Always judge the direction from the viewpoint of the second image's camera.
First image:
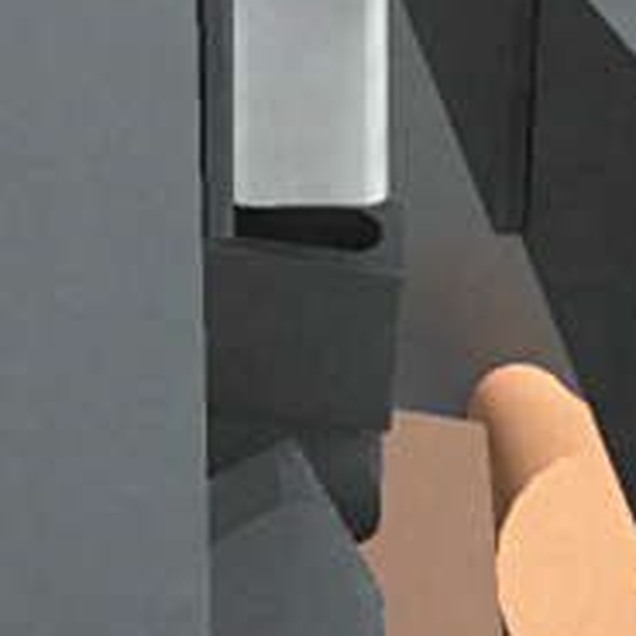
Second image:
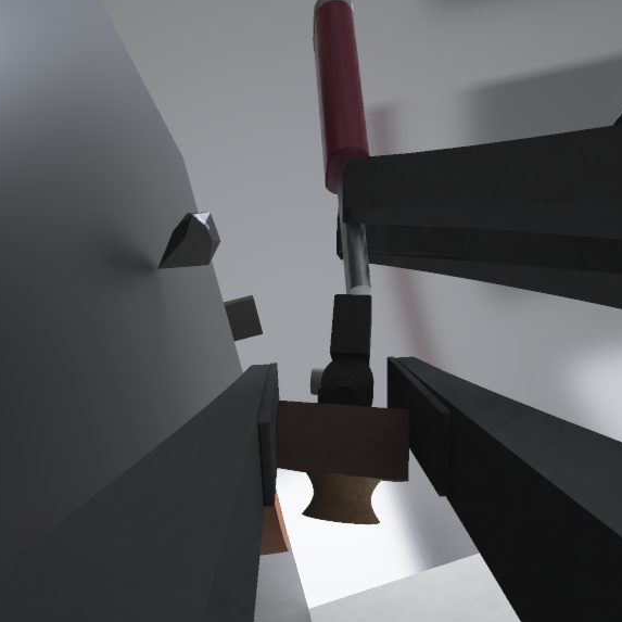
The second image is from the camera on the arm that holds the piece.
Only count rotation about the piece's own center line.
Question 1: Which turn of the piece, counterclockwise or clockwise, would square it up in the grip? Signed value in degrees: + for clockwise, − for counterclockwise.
9
